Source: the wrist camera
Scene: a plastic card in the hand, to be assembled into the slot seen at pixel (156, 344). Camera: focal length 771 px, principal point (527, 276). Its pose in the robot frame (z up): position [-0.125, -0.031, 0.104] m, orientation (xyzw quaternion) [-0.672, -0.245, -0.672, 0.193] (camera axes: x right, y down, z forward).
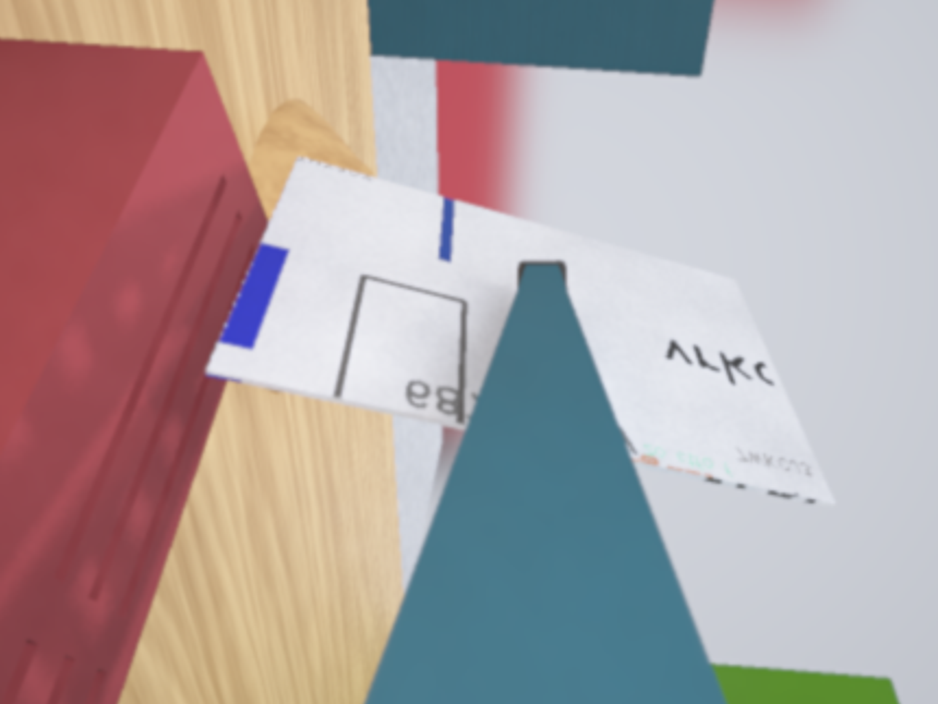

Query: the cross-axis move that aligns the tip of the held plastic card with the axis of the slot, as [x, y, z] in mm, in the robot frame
[-6.5, -21.2, 0.0]
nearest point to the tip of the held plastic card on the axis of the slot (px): (198, 347)
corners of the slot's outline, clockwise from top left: (222, 174), (226, 184), (64, 580), (54, 574)
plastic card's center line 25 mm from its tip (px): (428, 286)

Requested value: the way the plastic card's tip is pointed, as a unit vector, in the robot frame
[-0.31, 0.00, -0.95]

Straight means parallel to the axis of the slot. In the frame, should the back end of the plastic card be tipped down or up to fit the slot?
up

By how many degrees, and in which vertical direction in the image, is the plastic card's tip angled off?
10° up
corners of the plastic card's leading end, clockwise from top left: (295, 159), (295, 164), (208, 367), (208, 361)
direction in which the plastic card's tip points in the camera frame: [-0.94, -0.25, -0.23]

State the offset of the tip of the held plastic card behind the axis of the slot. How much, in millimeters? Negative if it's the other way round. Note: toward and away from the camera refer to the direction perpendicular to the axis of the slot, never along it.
17.1

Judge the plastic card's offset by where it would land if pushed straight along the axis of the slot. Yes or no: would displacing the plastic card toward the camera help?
Yes
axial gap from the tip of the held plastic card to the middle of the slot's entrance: 5.1 mm

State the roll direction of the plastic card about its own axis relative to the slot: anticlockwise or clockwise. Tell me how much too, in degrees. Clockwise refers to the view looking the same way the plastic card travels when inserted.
19 degrees clockwise
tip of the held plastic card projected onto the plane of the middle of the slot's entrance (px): (224, 241)

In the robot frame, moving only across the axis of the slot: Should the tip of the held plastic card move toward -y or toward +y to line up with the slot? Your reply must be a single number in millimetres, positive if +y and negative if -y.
-21.2

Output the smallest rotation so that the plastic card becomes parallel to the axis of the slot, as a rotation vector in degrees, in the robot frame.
[0, -18, 0]

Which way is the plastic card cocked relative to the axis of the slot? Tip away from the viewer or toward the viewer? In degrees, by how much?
15 degrees toward

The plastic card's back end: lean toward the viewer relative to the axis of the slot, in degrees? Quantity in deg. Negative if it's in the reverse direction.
-15
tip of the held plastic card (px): (260, 244)
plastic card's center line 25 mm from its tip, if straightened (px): (432, 256)
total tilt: 18 degrees
